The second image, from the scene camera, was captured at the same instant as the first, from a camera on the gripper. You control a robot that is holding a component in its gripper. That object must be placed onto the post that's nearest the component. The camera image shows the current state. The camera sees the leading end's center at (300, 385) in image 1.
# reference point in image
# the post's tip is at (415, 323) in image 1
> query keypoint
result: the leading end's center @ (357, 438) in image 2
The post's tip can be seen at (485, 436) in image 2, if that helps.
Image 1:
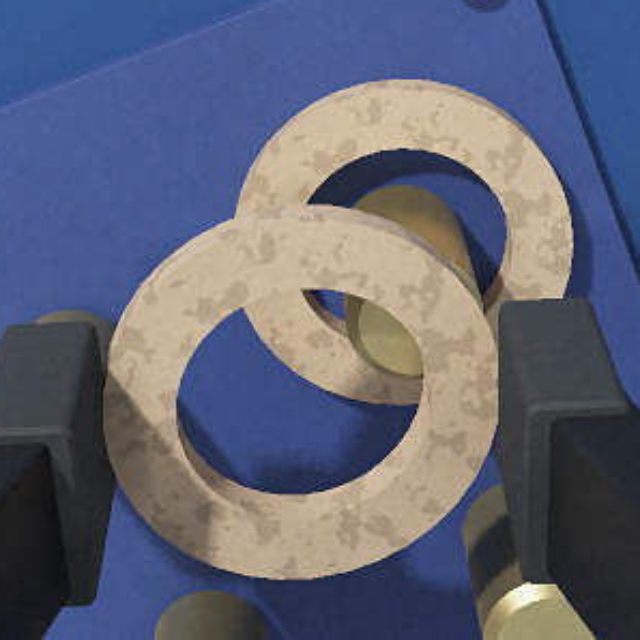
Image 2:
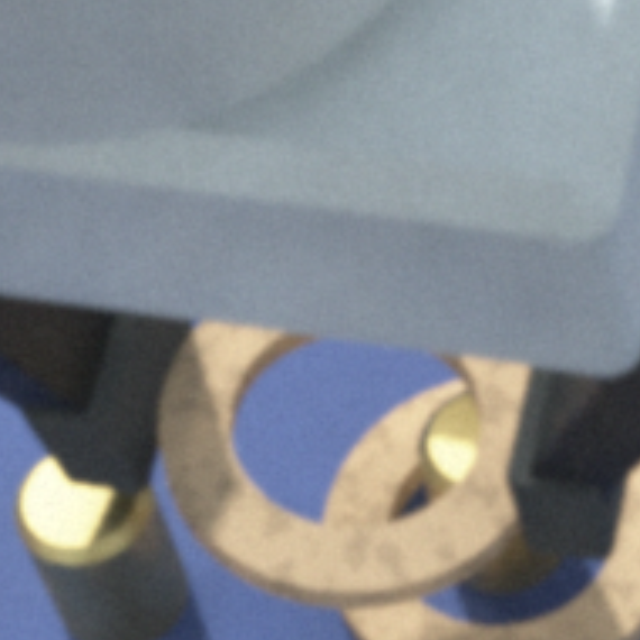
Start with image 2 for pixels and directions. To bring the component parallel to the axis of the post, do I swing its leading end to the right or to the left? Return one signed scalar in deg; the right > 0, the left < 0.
5

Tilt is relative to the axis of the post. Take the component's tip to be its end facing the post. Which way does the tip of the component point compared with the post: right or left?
Left

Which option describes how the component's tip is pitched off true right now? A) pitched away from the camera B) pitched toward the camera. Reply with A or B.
A

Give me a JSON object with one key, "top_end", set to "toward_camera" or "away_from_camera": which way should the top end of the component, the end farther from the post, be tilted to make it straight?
{"top_end": "away_from_camera"}

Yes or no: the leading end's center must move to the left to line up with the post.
No
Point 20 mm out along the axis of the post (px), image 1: (433, 419)
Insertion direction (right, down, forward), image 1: [-0.01, -0.27, 0.96]
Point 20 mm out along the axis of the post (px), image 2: (466, 335)
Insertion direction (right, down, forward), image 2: [0.02, 0.54, 0.84]
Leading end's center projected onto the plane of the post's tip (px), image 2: (362, 456)
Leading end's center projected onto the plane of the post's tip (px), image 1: (300, 368)
